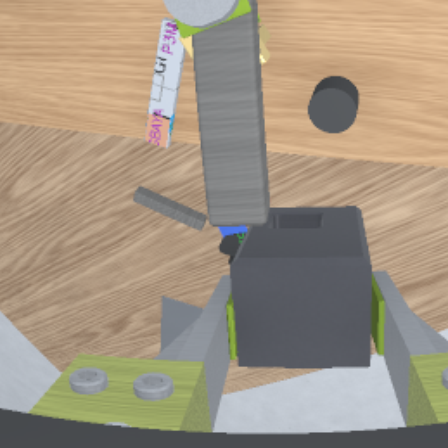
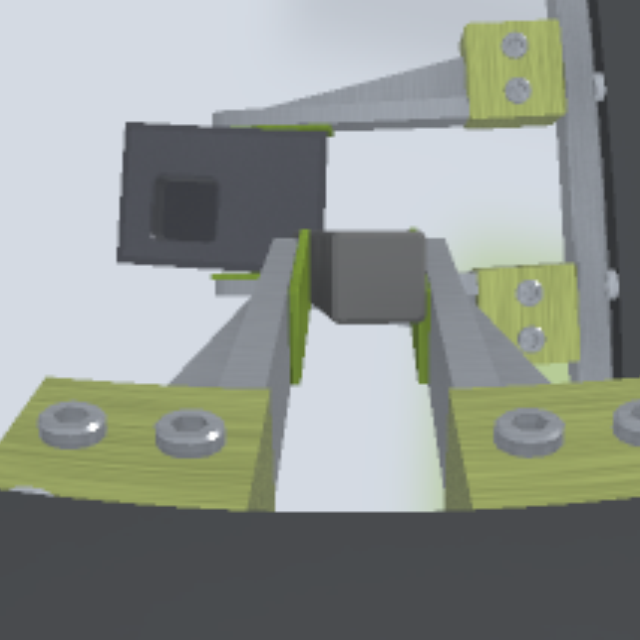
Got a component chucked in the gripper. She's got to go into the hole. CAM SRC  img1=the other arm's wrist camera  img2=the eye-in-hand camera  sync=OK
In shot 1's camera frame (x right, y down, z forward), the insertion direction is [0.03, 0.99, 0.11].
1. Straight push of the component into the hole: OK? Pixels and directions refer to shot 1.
No. Swing the component's back end 5 degrees further from the camera, pivoting on its tip. Shift the component 10 mm to the right and 22 mm further from the camera. Then slide it straight in.
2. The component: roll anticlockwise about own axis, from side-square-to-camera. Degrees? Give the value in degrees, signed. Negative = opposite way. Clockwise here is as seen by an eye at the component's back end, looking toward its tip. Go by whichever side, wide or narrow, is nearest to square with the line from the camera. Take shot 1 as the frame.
-9
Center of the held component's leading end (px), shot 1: (241, 216)
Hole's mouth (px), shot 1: (295, 219)
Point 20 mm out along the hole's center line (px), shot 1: (292, 124)
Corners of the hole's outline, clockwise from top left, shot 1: (273, 212), (321, 212), (320, 227), (267, 227)
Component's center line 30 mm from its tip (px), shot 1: (226, 32)
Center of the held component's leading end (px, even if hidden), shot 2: (321, 260)
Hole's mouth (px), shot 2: (184, 208)
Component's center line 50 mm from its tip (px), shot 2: (373, 275)
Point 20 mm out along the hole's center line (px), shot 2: (164, 202)
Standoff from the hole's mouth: 8 mm
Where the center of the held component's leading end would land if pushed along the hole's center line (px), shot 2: (321, 259)
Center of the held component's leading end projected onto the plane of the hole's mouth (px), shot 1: (243, 259)
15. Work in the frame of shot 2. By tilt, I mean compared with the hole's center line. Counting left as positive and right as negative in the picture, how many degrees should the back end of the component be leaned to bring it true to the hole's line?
6°
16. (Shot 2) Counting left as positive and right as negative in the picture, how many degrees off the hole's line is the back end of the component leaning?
-6°
